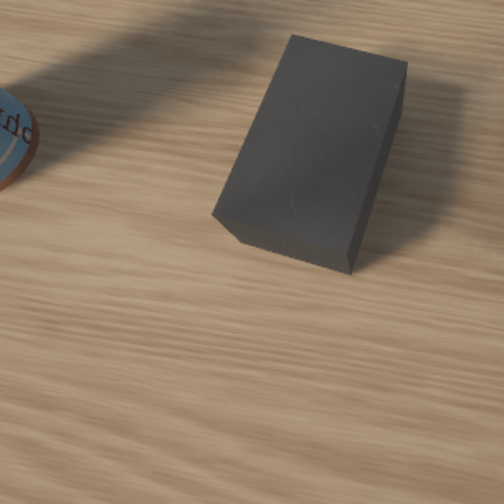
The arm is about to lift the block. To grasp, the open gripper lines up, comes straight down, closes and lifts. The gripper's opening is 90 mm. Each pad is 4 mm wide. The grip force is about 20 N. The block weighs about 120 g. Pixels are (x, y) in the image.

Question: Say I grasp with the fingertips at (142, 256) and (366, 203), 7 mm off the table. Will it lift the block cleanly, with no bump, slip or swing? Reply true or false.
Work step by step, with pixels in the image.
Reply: Way in: a finger hits the block at (375, 164).
Answer: false
